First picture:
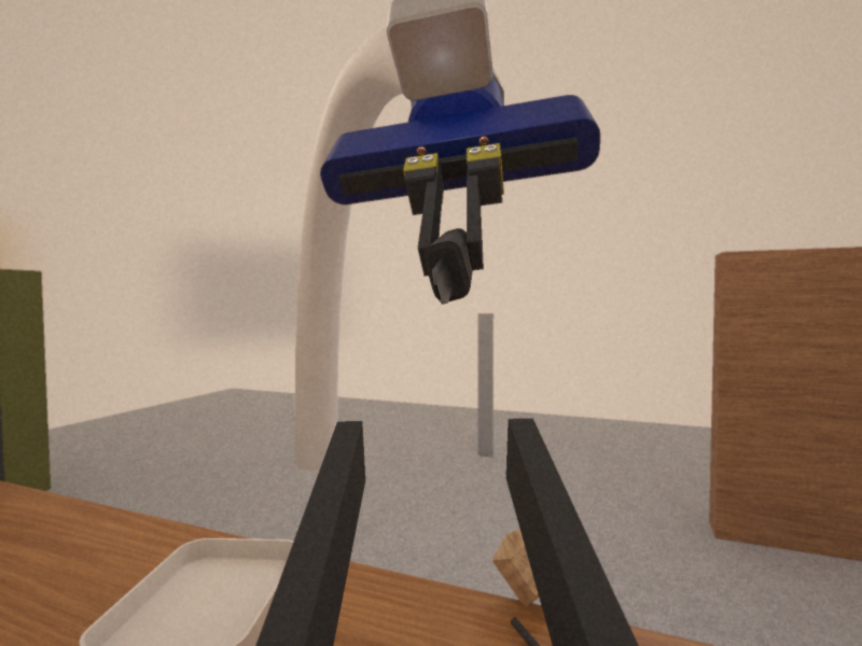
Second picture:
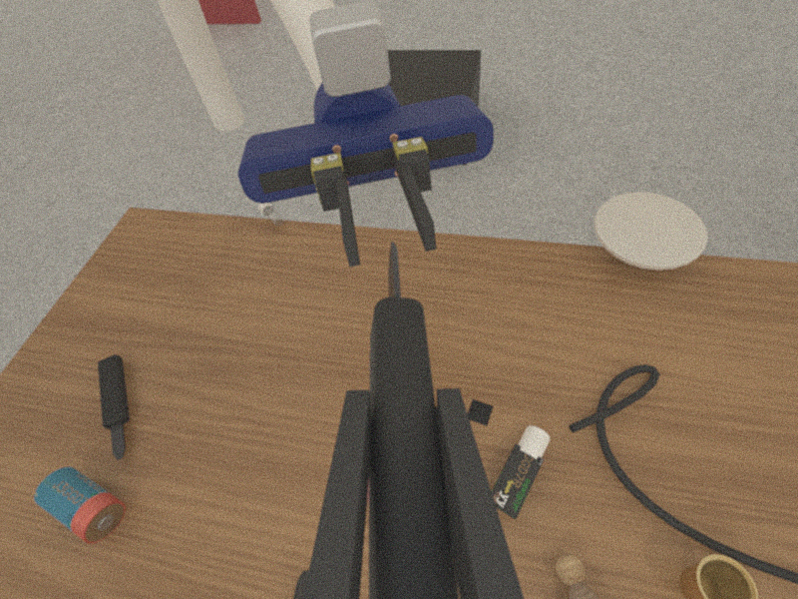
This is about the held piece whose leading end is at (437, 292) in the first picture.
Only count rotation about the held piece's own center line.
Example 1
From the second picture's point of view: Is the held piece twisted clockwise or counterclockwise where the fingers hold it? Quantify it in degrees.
Clockwise, 8.4°
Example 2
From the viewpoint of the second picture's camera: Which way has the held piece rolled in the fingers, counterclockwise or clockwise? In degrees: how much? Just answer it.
Clockwise, 8.4°
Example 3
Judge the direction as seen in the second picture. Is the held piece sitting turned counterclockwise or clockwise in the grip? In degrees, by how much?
Clockwise, 8.4°
